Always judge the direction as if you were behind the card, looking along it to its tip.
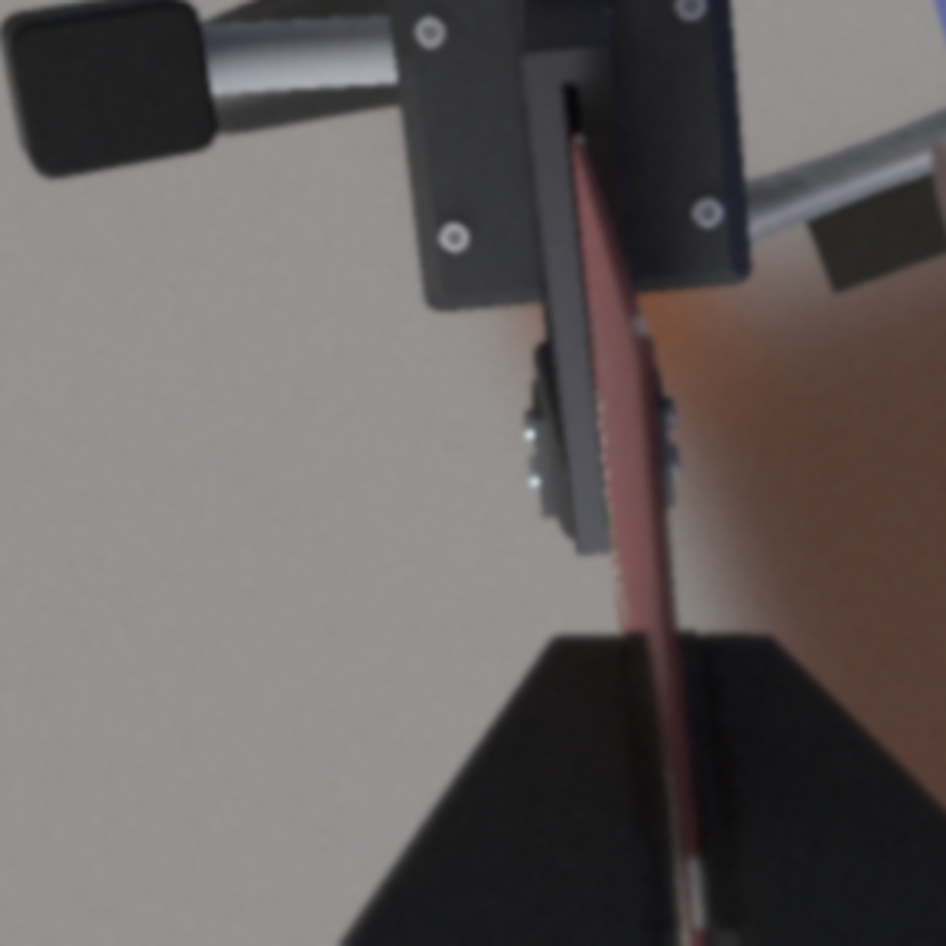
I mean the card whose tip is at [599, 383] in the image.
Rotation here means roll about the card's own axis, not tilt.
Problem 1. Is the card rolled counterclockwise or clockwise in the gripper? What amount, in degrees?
Counterclockwise, 5 deg
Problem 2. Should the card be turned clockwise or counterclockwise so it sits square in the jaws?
Clockwise
